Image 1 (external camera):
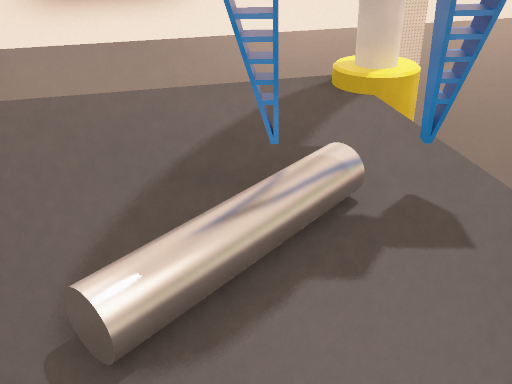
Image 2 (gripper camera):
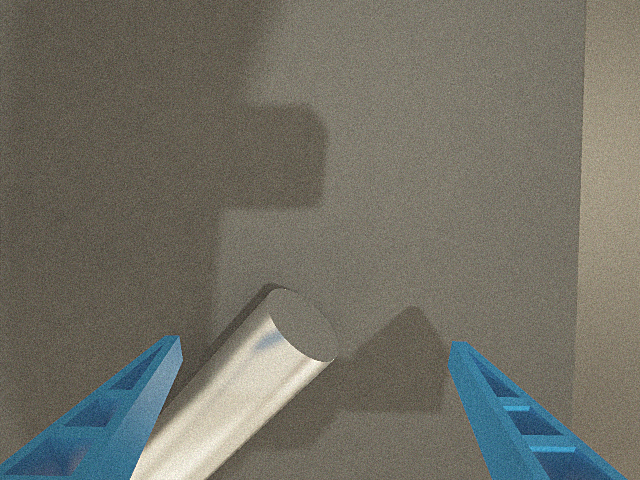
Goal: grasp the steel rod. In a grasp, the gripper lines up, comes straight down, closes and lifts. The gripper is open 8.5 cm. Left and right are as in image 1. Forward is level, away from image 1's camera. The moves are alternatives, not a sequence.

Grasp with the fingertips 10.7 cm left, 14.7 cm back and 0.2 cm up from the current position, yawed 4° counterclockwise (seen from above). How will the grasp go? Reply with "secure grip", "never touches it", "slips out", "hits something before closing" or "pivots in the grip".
never touches it

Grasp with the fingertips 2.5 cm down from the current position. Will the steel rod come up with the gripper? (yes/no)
no

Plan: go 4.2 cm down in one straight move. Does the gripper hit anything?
Yes
